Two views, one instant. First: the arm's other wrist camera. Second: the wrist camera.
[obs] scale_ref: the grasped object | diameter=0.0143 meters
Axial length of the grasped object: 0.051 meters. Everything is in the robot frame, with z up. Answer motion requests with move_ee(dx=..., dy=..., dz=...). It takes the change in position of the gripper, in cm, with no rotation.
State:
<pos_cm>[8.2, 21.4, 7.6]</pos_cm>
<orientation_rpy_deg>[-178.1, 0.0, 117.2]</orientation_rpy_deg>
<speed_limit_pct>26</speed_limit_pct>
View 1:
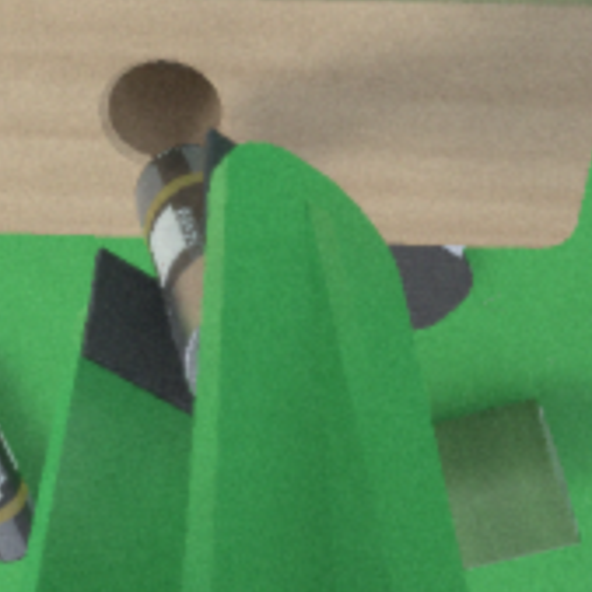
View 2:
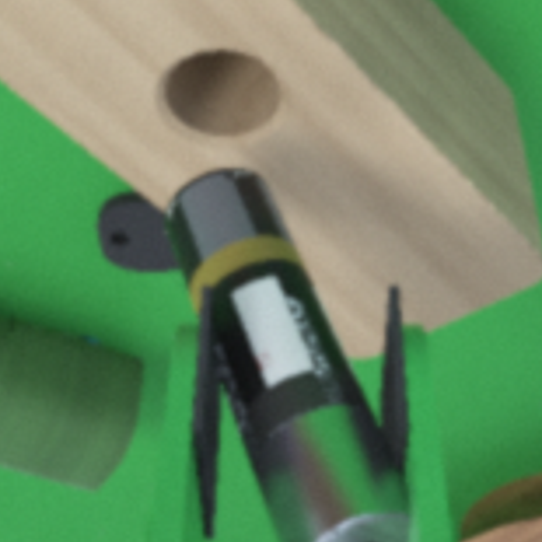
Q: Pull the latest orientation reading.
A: [-178.1, 0.0, 117.2]

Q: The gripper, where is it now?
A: [8.2, 21.4, 7.6]

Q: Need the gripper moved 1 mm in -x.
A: move_ee(dx=-0.1, dy=0.0, dz=0.0)
